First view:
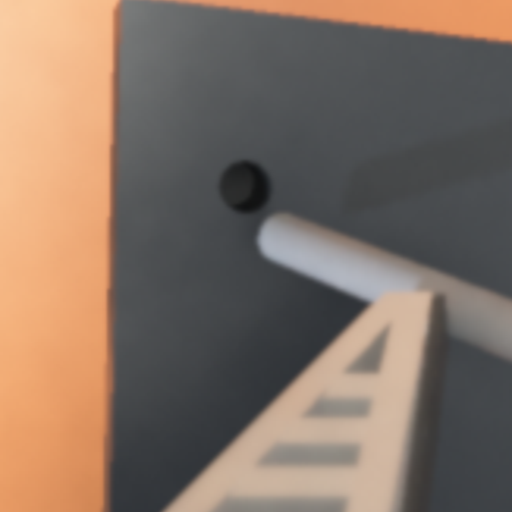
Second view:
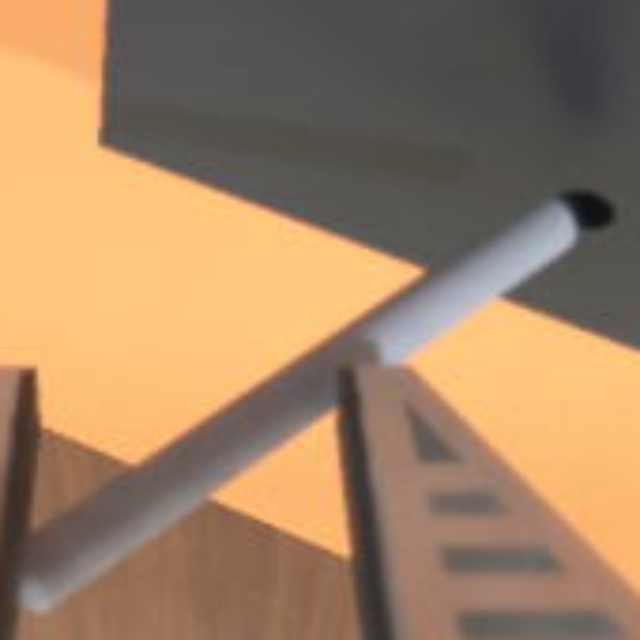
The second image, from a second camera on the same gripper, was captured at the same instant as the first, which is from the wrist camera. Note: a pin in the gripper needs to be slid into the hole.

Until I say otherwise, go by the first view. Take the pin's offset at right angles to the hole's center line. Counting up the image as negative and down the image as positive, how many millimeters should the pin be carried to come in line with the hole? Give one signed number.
-4.2 mm
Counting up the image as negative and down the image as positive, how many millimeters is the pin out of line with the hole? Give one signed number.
+4.2 mm
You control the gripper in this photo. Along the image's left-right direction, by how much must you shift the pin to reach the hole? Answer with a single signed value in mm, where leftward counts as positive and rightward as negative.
+1.9 mm
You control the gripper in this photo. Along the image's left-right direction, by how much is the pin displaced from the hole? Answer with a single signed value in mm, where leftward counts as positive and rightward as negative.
-1.9 mm
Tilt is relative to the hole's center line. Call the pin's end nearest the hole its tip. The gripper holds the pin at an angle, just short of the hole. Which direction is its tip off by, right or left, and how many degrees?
Left, 27.5 degrees
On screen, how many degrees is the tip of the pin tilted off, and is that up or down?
11.0°, up
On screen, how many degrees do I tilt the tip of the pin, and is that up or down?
11.0°, down
